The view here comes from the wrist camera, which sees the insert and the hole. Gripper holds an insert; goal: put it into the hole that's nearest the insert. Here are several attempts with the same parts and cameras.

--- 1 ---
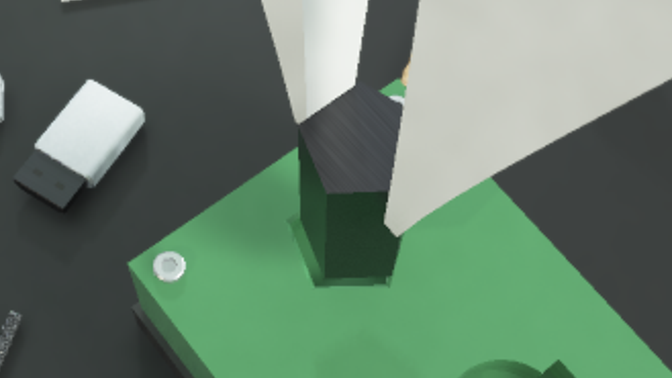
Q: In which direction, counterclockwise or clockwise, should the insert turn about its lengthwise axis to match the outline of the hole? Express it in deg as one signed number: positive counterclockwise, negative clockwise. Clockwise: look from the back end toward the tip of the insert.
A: 0
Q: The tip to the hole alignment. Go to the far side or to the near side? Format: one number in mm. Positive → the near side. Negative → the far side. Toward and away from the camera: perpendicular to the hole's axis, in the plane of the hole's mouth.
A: -4
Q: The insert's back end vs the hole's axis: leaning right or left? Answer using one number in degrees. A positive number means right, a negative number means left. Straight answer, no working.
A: -3
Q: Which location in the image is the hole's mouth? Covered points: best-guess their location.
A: (347, 238)
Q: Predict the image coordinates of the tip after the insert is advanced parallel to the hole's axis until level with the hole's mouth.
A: (349, 257)
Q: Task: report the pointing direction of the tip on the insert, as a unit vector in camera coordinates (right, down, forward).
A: [0.01, 0.40, 0.91]

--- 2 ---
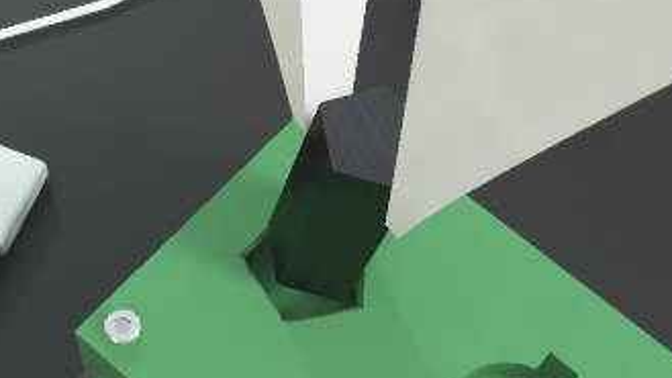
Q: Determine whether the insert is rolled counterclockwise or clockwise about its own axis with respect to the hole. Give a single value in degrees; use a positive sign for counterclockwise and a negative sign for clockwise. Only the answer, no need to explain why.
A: -25
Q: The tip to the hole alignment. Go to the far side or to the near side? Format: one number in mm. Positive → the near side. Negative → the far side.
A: 2
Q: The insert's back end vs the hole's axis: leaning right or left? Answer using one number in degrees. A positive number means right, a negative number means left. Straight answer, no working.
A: 6
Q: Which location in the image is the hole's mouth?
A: (308, 263)
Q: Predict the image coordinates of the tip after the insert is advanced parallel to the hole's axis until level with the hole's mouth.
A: (316, 256)
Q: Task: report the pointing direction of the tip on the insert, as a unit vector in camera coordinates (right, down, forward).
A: [-0.24, 0.51, 0.82]

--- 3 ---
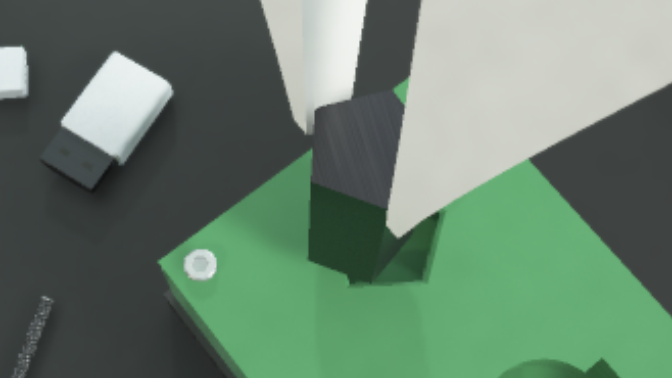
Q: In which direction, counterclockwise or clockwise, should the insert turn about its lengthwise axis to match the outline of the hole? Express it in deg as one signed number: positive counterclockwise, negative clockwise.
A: 24
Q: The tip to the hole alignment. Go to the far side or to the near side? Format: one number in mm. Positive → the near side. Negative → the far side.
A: -3
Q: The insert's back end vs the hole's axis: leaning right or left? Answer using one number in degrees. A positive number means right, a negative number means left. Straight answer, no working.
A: -1
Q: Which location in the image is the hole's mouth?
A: (383, 232)
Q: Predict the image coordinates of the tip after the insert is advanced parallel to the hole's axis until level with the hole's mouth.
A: (353, 239)
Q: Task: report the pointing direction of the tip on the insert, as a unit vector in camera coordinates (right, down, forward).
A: [-0.01, 0.36, 0.93]

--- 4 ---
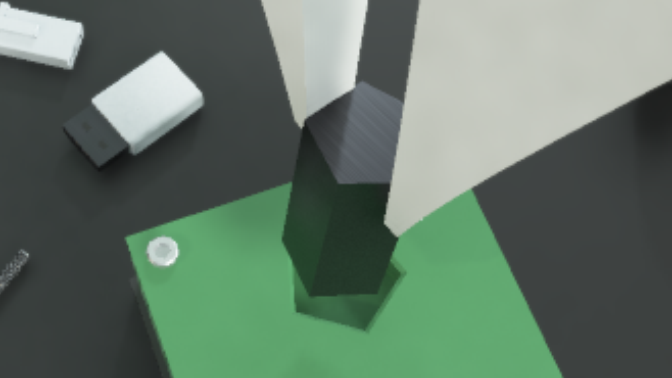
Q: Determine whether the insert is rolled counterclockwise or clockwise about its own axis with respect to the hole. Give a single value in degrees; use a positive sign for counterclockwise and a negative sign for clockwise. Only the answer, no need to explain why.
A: 20
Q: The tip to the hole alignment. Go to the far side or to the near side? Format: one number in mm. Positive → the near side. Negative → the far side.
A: -1
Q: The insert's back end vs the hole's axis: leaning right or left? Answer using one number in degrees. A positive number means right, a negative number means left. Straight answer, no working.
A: 0
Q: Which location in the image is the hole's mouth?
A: (342, 274)
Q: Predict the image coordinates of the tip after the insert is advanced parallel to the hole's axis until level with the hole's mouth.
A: (331, 278)
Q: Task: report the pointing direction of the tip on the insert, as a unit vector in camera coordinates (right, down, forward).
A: [-0.11, 0.52, 0.85]
